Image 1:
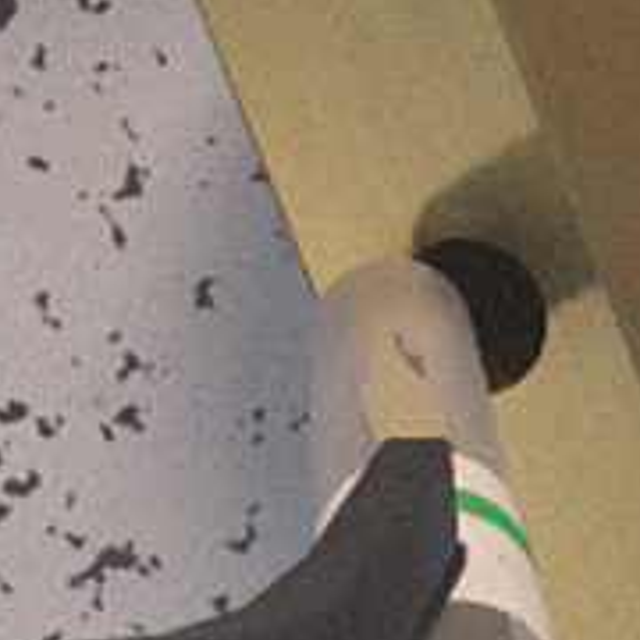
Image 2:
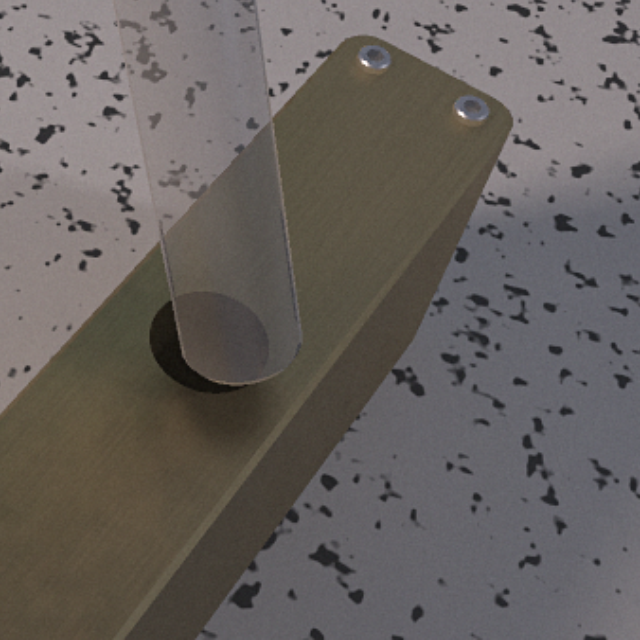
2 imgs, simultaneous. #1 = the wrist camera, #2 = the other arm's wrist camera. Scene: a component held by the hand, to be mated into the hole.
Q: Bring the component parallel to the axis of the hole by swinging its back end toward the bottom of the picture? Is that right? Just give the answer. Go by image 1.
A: Yes
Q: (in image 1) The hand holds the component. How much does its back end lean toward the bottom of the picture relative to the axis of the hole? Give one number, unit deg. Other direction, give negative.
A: -3
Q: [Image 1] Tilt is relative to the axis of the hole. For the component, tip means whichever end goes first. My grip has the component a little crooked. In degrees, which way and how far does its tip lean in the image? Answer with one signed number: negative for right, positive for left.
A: 22°
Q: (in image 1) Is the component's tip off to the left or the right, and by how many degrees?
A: The left, 22°
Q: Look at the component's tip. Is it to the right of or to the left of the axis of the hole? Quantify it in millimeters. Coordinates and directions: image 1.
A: Left, 4.9 mm
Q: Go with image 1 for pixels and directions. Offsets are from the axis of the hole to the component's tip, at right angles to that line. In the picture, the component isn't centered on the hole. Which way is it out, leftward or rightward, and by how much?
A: Leftward, 4.9 mm
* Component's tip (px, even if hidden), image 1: [389, 334]
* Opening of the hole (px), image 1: [468, 317]
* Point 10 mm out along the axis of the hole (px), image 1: [428, 355]
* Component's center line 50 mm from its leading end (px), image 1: [417, 524]
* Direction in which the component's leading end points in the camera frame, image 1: [-0.23, -0.15, 0.96]
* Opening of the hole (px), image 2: [209, 341]
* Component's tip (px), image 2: [242, 347]
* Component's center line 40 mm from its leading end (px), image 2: [189, 33]
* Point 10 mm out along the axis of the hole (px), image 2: [221, 291]
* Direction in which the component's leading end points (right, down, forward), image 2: [0.22, 0.82, 0.53]
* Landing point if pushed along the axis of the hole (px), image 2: [234, 373]
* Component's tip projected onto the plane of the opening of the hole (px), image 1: [411, 314]
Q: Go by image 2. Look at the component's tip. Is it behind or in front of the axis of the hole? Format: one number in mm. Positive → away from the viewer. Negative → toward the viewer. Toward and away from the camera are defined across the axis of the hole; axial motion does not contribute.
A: -3.2
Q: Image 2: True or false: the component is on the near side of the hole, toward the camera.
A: True
